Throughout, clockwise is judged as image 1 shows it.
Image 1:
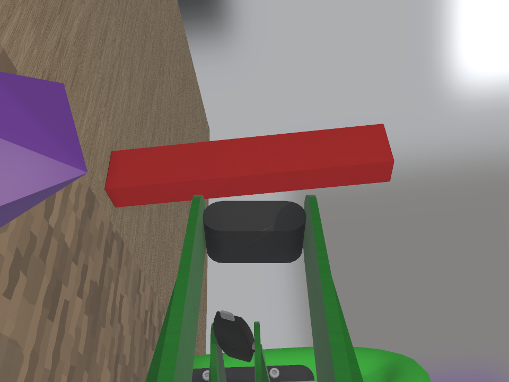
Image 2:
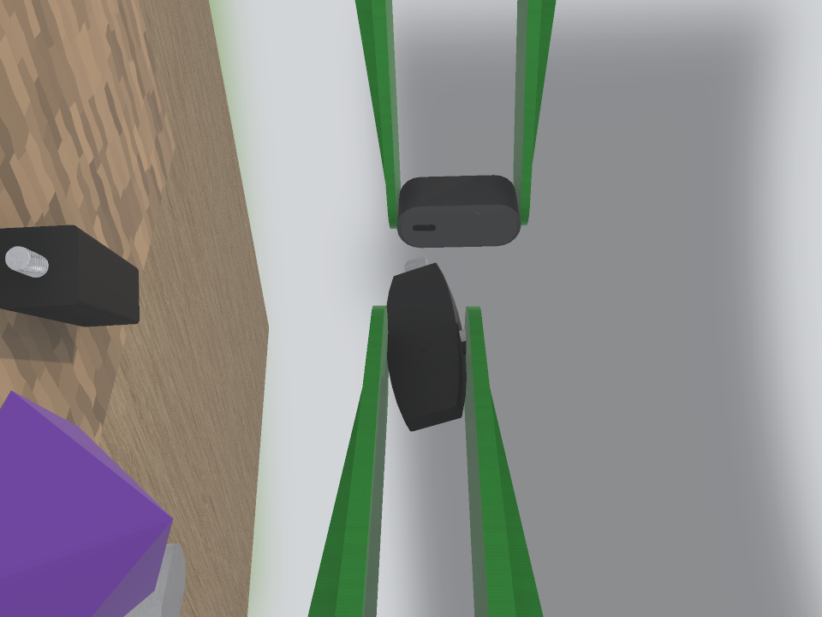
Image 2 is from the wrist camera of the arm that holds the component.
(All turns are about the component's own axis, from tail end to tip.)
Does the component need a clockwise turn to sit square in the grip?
no
